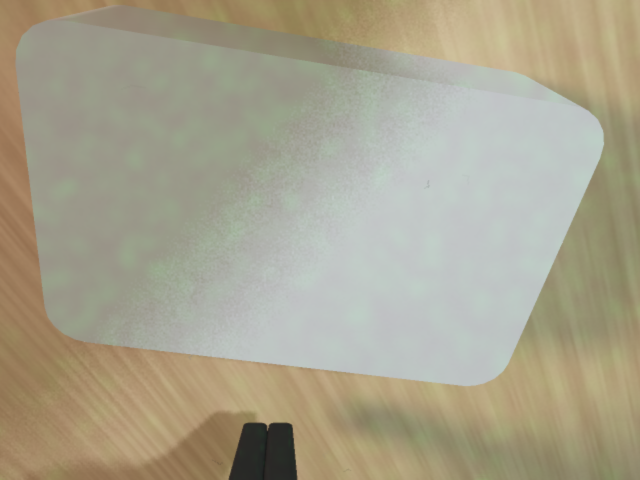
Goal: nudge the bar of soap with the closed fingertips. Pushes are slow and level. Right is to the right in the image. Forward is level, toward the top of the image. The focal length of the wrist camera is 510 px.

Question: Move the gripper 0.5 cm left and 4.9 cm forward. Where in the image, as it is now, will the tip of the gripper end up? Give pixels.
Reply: (226, 256)

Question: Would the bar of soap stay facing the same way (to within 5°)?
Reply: No.
